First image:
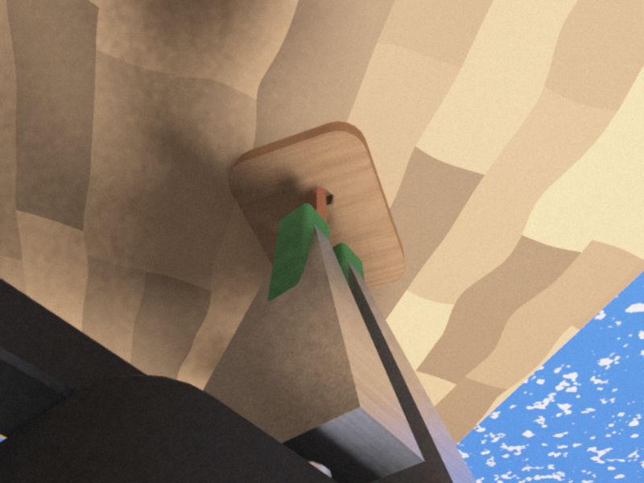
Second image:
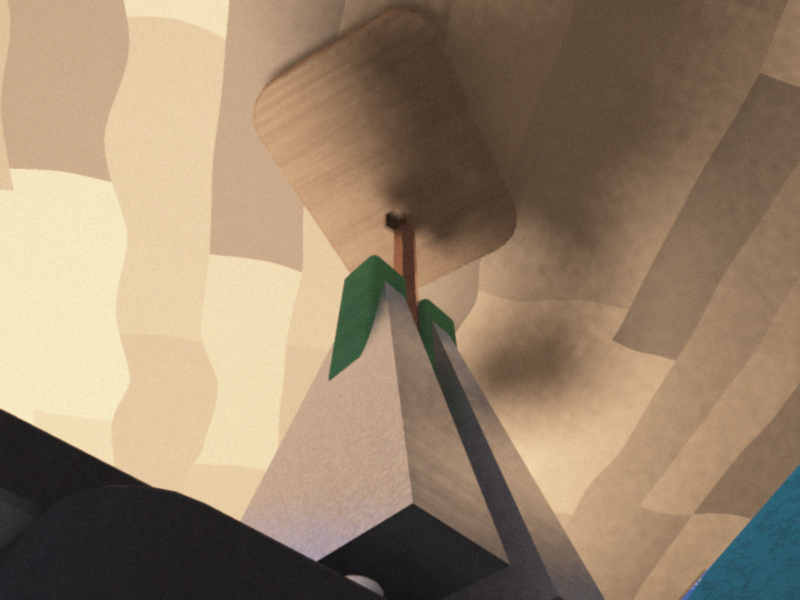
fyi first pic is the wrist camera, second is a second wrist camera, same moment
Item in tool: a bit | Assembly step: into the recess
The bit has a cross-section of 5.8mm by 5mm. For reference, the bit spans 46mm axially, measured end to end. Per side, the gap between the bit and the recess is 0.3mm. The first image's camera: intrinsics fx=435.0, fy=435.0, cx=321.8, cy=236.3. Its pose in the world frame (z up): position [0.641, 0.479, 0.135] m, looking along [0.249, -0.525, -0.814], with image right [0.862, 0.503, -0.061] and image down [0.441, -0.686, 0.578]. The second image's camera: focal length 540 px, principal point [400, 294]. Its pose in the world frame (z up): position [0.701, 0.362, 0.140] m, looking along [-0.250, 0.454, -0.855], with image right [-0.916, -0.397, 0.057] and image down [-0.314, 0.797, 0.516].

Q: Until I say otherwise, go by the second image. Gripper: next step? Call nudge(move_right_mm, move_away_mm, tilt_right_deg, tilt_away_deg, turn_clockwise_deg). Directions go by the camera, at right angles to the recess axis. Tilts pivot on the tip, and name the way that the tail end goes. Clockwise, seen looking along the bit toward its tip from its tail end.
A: nudge(-1.6, -3.0, 4, -2, 17)
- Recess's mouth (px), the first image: [323, 199]
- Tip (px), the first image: [318, 193]
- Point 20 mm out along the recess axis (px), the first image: [319, 233]
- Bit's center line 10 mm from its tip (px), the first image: [318, 208]
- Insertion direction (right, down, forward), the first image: [0.06, -0.58, 0.81]
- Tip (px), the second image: [404, 233]
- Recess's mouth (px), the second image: [396, 221]
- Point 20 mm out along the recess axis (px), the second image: [401, 255]
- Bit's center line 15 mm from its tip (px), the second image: [405, 261]
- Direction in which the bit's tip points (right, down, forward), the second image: [0.00, -0.55, 0.83]
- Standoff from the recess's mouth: 0.1 cm
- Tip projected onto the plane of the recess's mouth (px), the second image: [404, 230]
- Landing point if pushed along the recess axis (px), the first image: [318, 191]

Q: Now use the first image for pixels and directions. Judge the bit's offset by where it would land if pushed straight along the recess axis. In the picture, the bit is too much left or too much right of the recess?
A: Too much left

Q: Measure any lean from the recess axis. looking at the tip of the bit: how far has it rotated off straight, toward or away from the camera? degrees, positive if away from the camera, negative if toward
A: +2.3°

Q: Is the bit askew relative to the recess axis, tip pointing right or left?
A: Left

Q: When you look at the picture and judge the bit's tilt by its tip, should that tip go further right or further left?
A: The tip should go further right.
